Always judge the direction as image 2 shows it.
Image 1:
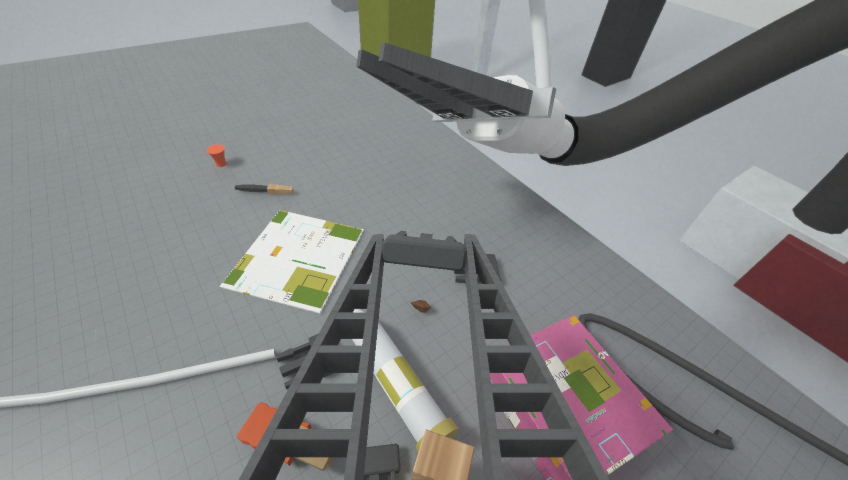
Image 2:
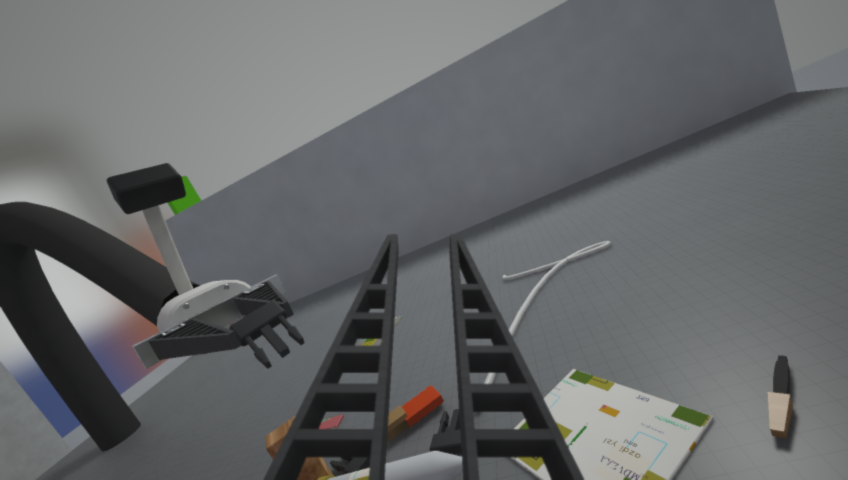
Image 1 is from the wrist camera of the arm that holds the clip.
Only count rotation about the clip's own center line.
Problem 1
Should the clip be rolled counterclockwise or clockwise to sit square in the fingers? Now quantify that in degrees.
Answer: clockwise, 6 degrees
